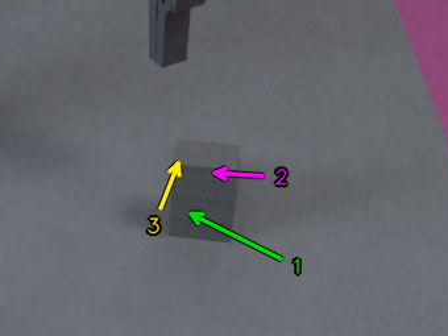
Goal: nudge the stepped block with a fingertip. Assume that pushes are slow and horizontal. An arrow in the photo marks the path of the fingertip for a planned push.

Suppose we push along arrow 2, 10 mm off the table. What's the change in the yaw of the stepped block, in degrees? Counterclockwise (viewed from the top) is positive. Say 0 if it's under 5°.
29
